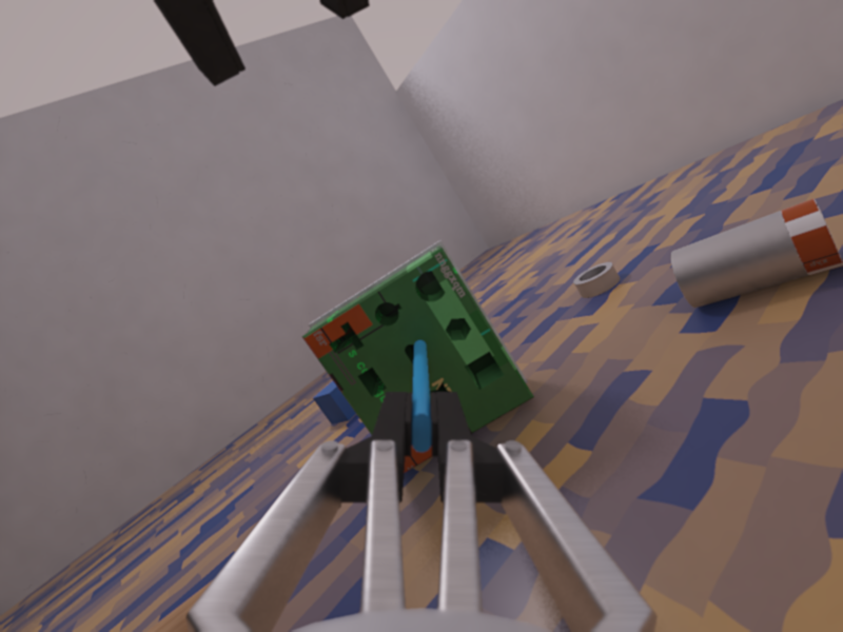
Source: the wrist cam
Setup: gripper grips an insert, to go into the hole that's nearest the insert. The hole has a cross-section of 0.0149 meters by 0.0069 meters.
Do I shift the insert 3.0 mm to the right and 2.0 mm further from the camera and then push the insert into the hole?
Not yet. That move goes the wrong way. Turn the insert 32.3° anticlockwise, as seen from its rear end. Move the insert 3.0 mm to the left and 2.0 mm further from the camera. Then guide it straight in.
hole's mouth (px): (414, 356)
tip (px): (420, 352)
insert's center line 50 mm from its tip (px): (420, 384)
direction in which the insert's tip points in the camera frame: [-0.01, -0.20, 0.98]
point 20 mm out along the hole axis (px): (414, 367)
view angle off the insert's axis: 16.2°
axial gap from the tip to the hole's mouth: 0.2 mm
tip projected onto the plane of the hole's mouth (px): (420, 352)
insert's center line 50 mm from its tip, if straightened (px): (420, 384)
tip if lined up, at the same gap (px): (414, 356)
